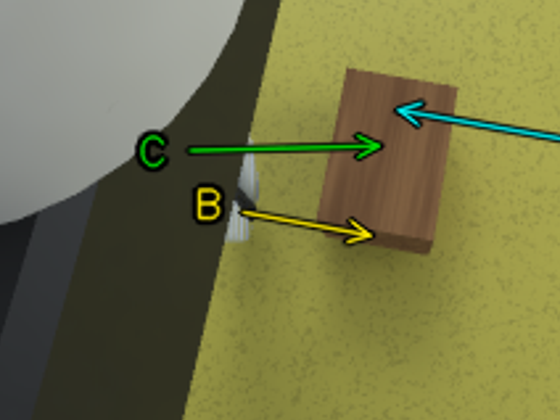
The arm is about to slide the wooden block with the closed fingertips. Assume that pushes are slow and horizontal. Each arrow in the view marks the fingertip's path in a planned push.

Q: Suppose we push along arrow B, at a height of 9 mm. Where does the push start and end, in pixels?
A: From (242, 212) to (369, 235)

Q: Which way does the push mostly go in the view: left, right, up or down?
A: right

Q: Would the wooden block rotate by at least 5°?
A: Yes.
